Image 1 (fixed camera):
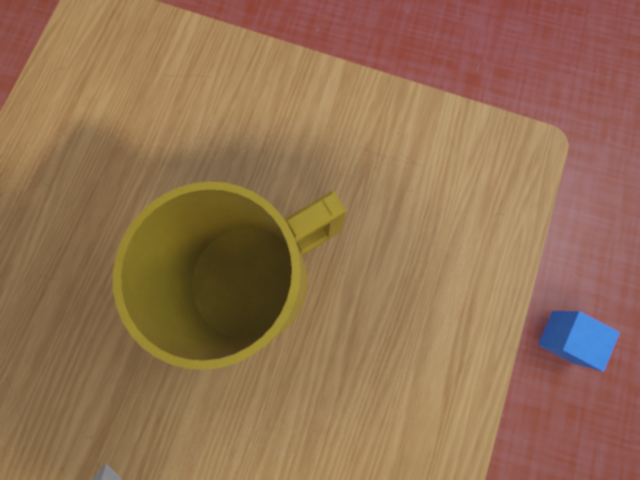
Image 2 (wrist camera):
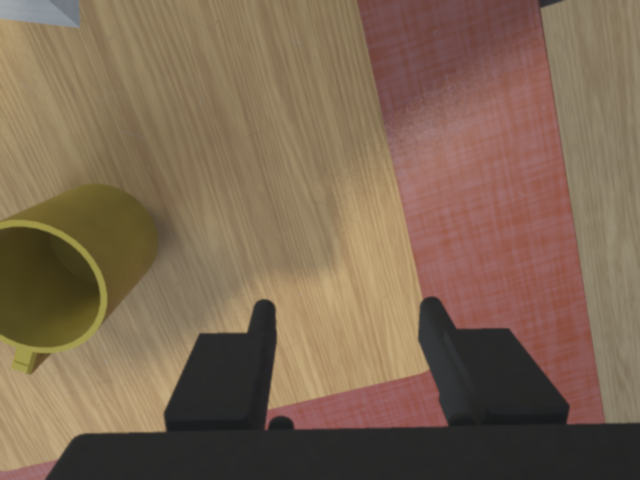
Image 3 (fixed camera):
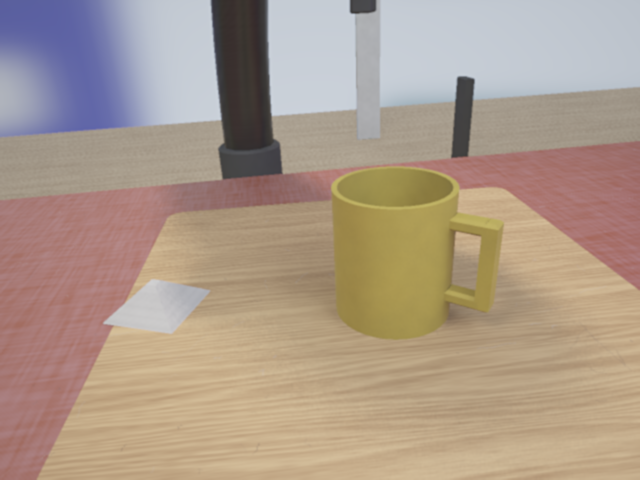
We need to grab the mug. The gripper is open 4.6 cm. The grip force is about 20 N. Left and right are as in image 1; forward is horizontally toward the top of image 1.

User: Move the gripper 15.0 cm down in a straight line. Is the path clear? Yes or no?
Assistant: Yes
